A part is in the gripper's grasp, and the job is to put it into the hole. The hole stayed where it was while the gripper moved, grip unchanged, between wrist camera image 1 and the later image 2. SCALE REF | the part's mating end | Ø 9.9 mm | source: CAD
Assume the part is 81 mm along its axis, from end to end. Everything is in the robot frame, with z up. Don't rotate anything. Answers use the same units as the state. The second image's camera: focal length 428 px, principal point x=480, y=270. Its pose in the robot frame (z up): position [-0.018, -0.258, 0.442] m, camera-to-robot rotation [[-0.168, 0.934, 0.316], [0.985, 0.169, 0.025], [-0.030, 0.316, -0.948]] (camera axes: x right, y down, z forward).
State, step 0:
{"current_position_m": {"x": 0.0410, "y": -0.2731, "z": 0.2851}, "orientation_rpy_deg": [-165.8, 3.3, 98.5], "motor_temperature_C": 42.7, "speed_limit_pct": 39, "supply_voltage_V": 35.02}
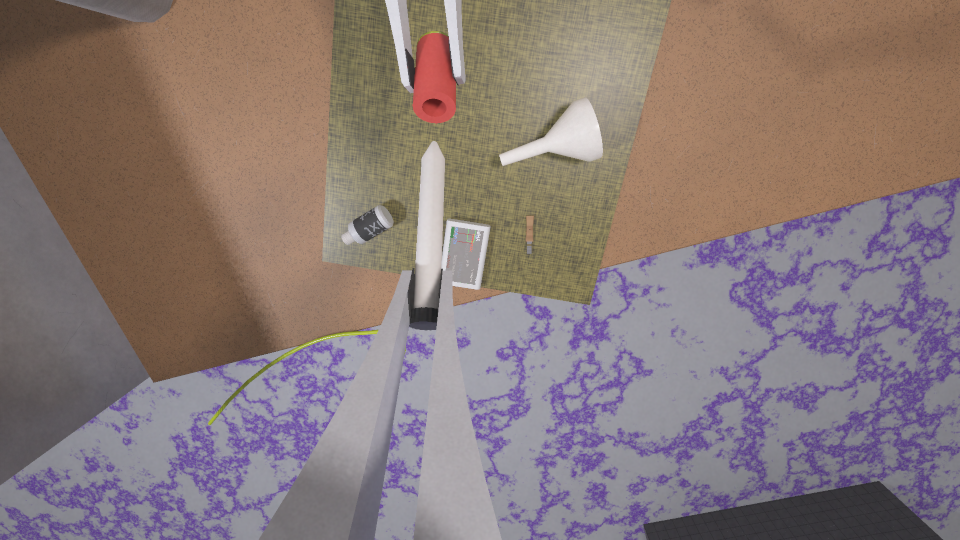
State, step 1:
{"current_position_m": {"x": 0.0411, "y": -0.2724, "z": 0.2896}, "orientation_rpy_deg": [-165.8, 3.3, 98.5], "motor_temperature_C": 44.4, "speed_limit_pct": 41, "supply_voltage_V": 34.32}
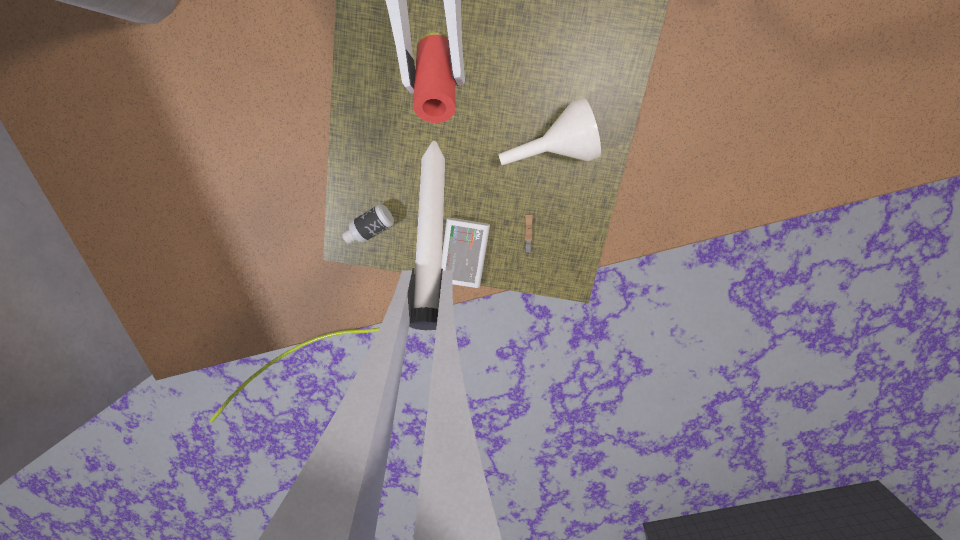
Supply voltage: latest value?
34.32 V

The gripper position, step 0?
{"x": 0.0410, "y": -0.2731, "z": 0.2851}

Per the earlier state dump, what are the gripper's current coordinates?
{"x": 0.0411, "y": -0.2724, "z": 0.2896}
